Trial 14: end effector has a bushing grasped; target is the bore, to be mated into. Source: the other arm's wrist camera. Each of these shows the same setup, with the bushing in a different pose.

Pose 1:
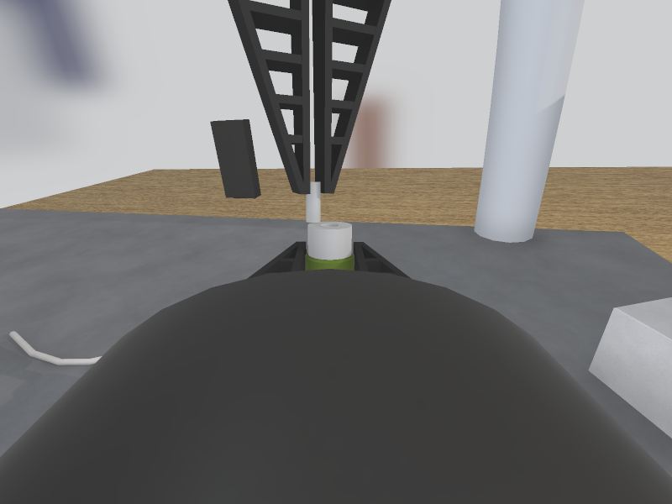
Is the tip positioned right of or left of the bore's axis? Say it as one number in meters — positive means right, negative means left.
-0.008

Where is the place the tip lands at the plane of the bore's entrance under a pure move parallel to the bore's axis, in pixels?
(313, 222)

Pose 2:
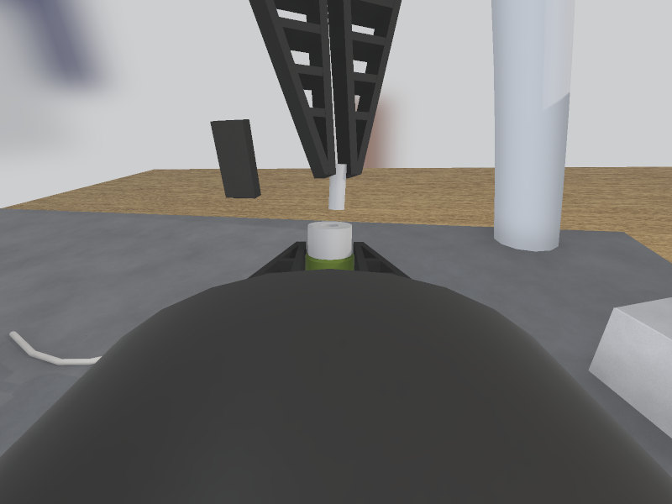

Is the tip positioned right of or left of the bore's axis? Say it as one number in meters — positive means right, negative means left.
0.003

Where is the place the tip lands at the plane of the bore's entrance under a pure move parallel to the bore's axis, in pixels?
(336, 227)

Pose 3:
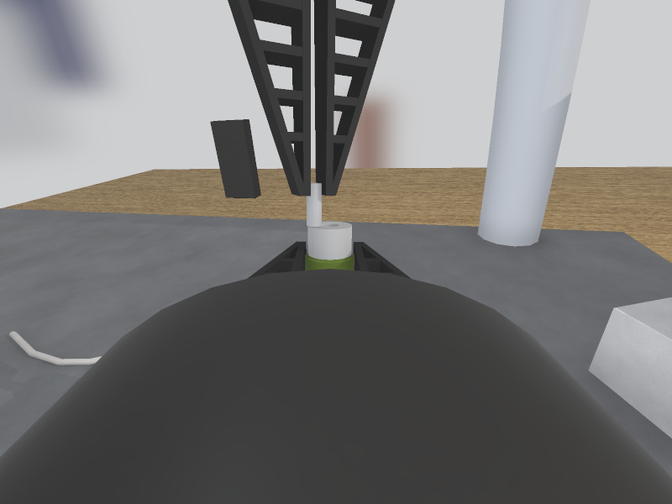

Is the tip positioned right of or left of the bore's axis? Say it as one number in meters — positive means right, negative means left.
-0.007

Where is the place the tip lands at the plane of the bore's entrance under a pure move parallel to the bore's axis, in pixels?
(314, 225)

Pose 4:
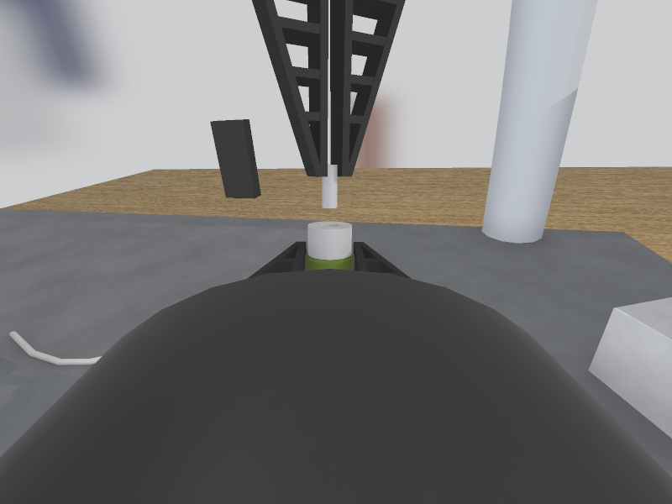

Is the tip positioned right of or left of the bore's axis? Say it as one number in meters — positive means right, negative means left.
0.000

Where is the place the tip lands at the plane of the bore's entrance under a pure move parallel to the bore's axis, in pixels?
(329, 225)

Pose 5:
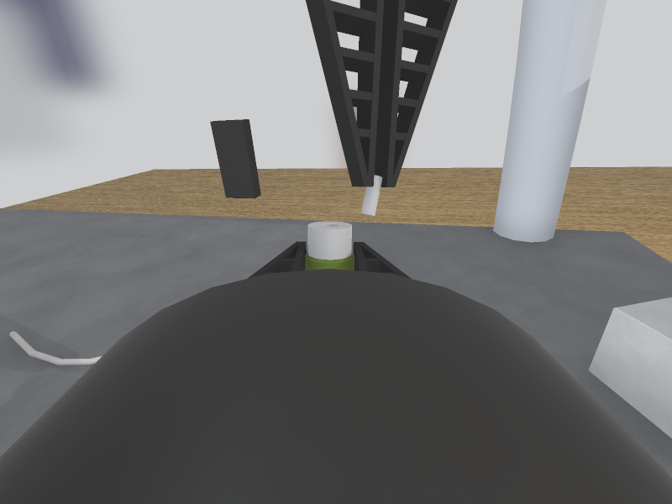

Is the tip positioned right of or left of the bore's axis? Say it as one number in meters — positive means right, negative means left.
0.018

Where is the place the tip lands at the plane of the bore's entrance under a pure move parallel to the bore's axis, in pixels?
(367, 221)

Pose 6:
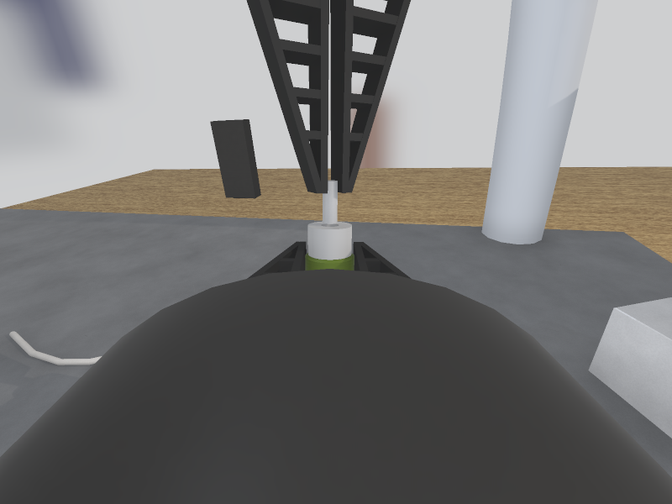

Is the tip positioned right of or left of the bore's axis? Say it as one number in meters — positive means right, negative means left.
0.000

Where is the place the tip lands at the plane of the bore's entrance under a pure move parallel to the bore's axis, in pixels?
(329, 225)

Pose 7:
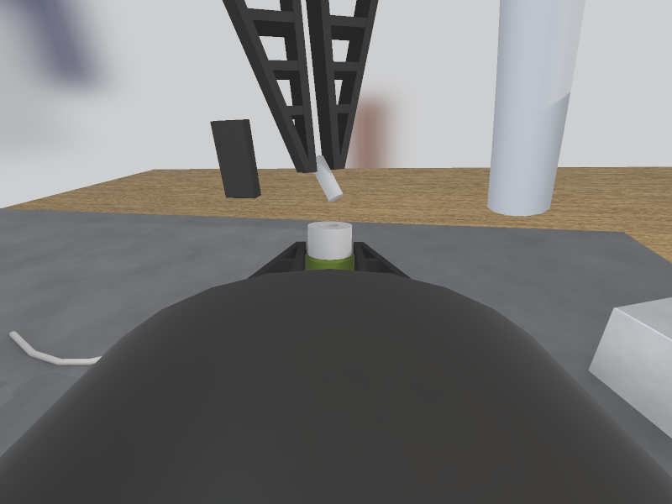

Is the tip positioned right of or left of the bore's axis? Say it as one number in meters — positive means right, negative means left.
0.003

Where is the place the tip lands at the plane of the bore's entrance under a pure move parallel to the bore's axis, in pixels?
(335, 227)

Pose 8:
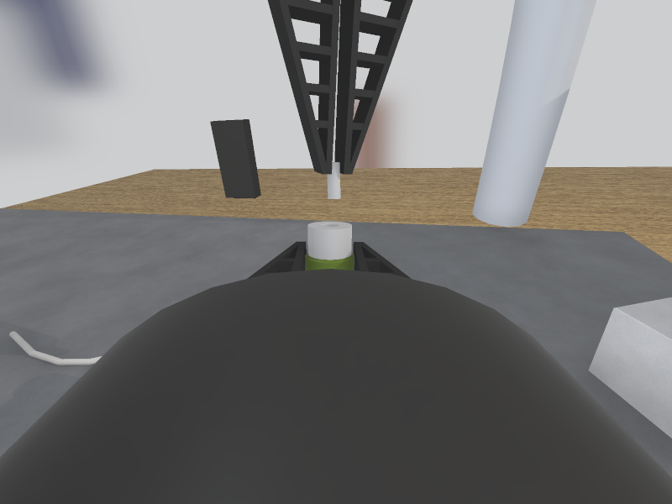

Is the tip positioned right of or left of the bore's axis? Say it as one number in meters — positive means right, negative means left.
0.002

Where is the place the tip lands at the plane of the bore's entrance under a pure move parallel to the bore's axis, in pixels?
(334, 216)
